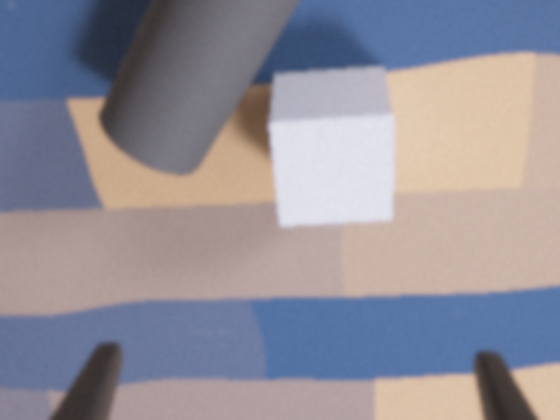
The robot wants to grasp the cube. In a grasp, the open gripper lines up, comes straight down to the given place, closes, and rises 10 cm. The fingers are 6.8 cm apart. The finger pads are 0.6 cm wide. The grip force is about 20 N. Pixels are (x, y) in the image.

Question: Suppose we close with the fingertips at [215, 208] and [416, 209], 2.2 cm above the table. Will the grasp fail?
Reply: Yes.
